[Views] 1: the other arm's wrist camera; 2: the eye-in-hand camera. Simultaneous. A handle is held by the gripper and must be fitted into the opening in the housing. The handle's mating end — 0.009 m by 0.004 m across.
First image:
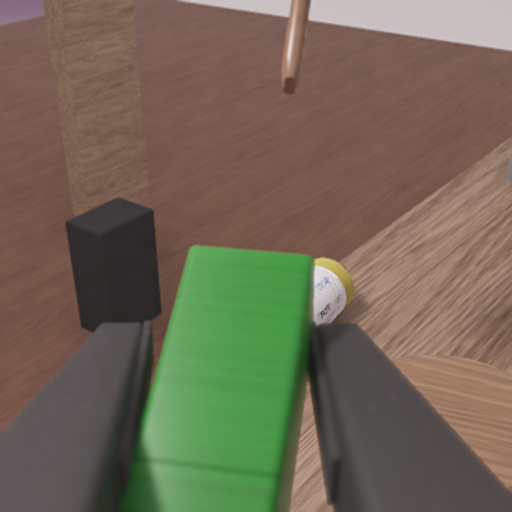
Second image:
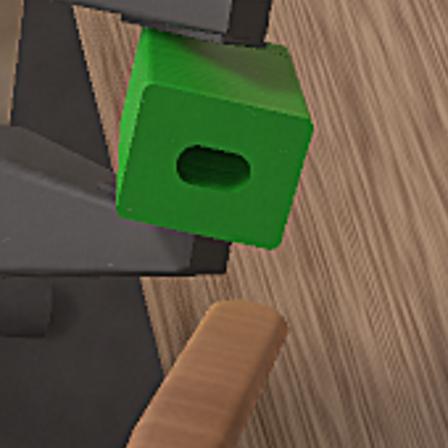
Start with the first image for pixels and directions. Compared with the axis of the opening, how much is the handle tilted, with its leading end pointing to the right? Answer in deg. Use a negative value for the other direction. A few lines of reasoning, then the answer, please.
Leading end at (289,86)
10 mm back along its center line: (294,47)
If it were straight, that would be at (295,56)
The difference has a component of 2.7 px to the left
At about 4.7 px/mm, that's 2.7 / 4.7 = 0.6 mm
Its back end leans asin(0.6 / 10) = 3° that way, so its leading end points to the right
So: 3
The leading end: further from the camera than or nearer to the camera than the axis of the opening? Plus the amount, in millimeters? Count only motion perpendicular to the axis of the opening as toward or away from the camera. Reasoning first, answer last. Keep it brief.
The first image: leading end at (289,86), opening at (254,300)
The second image: leading end at (253,312), opening at (213,169)
Let g be the gap along the axis, d the offset away from the first image's camera, and s the offset to the right in the first image
s ≈ -1.7 mm
In the first image it looks 44.7 mm out along the axis: 0.79 g - 0.61 d - 0.01 s = 44.7
In the second image it looks 2.3 mm across the axis (right is positive): 0.98 d - 0.19 s = 2.3
Solving: g = 58.1 mm, d = 2.0 mm
So: 2.0 mm further
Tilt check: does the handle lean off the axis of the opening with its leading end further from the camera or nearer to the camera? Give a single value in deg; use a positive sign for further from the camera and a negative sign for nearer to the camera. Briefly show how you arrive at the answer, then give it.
Leading end at (289,86)
10 mm back along its center line: (294,47)
If it were straight, that would be at (295,56)
The difference has a component of 9.3 px nearer to the camera
At about 4.16 px/mm, that's 9.3 / 4.16 = 2.2 mm
Its back end leans asin(2.2 / 10) = 13° that way, so its leading end points further from the camera
So: 13
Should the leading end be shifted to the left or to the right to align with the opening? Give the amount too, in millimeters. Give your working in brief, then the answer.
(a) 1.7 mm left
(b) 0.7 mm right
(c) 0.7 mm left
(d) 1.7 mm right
Leading end at (289,86), opening at (254,300)
Gap along the axis ≈ 57.9 mm
Pushed straight in, it lands at (243,306)
Its miss has a component of 10.3 px to the left
Scale that way ≈ 6.08 px/mm
Offset = 10.3 / 6.08 = 1.7 mm
So: d
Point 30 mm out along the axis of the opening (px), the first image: (280,173)
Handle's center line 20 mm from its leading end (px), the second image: (219,374)
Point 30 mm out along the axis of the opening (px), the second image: (222,241)
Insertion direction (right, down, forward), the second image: [0.04, -0.53, 0.85]
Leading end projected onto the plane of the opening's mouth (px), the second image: (228,157)
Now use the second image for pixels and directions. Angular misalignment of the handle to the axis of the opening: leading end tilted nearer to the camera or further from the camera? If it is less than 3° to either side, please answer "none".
Further
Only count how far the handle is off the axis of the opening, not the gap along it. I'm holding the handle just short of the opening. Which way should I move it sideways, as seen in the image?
Left.
